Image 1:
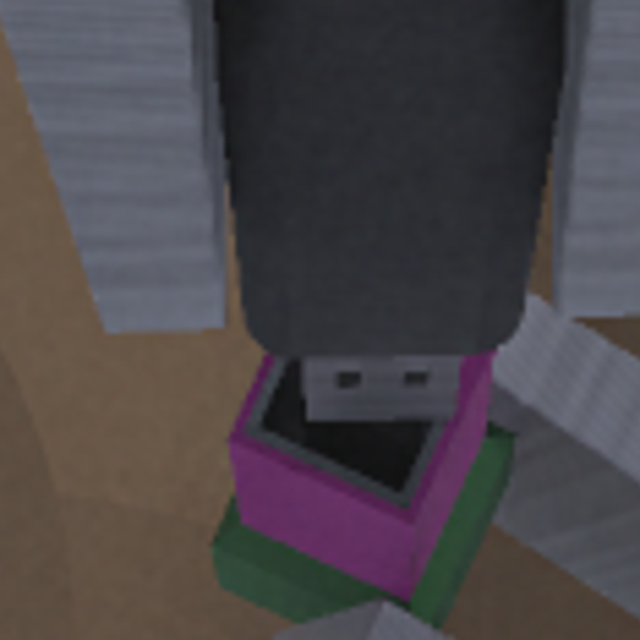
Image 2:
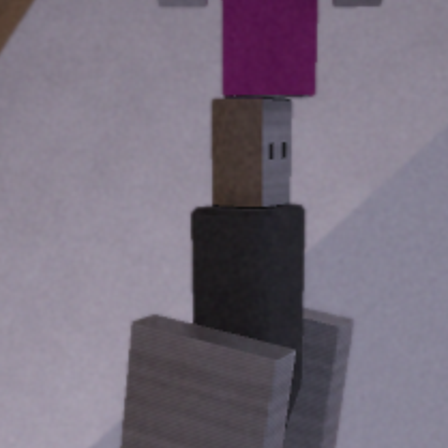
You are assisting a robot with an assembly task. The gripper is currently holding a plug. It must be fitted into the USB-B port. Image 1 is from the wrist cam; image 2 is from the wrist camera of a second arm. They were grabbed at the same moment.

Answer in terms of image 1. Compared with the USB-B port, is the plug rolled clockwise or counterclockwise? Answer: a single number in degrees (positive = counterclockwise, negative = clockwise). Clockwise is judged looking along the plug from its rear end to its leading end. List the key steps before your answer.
Across its leading end, its midline runs from (305, 353) to (454, 349)
Matched to the USB-B port, that would run from (312, 319) to (447, 383)
So it's rolled about 26° counterclockwise
Answer: 26

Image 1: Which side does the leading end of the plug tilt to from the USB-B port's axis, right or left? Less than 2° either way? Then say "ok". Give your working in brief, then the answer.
Leading end at (379, 351)
30 mm back along its center line: (388, 43)
If it were straight, that would be at (380, 40)
The difference has a component of 8.1 px right
At about 24.42 px/mm, that's 8.1 / 24.42 = 0.3 mm
Its rear end leans asin(0.3 / 30) = 1° that way, so its leading end points left
Answer: ok

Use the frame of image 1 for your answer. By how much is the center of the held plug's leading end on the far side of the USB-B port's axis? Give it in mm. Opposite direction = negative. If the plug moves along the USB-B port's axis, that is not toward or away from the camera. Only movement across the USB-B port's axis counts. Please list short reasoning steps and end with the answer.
Image 1: leading end at (379, 351), USB-B port at (360, 391)
Image 2: leading end at (249, 98), USB-B port at (268, 96)
Let g be the gap along the axis, d the offset away from image 1's camera, and s the offset to the right in image 1
s ≈ 1.0 mm
In image 1 it looks 1.9 mm out along the axis: 0.36 g + 0.93 d - 0.01 s = 1.9
In image 2 it looks 0.2 mm out along the axis: 1.0 g + 0.01 d - 0.02 s = 0.2
Solving: g = 0.2 mm, d = 2.0 mm
Answer: 2.0

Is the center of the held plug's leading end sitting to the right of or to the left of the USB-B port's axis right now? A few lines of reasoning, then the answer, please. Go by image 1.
Leading end at (379, 351), USB-B port at (360, 391)
Gap along the axis ≈ 0.2 mm
Pushed straight in, it lands at (379, 353)
Its miss has a component of 19.3 px right
Scale that way ≈ 18.53 px/mm
Offset = 19.3 / 18.53 = 1.0 mm
Answer: Right
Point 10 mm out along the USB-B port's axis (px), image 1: (359, 309)
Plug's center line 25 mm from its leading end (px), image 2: (249, 313)
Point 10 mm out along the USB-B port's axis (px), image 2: (268, 186)
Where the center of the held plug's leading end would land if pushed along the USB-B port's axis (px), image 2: (249, 96)
